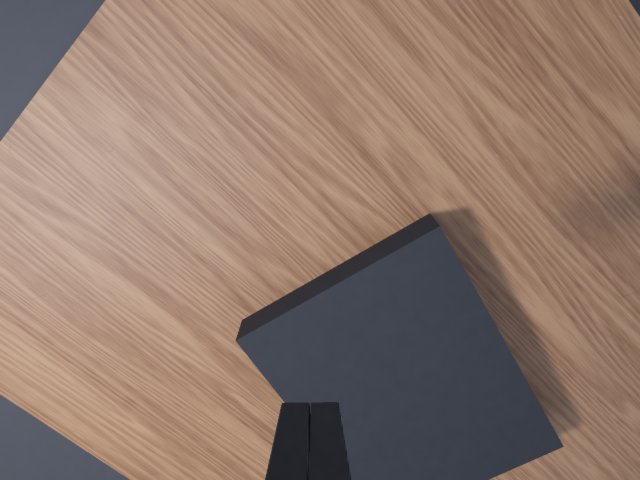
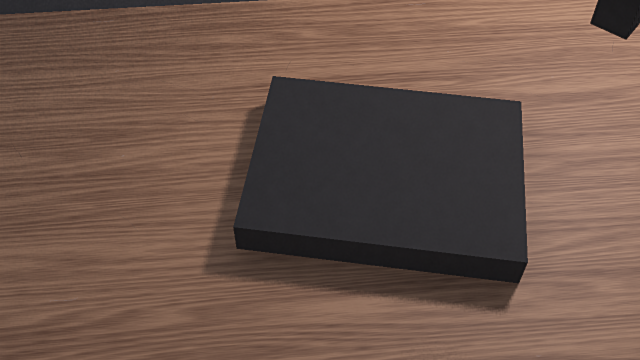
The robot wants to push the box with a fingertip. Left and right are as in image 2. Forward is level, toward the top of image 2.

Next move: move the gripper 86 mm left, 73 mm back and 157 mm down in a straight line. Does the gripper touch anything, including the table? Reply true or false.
true
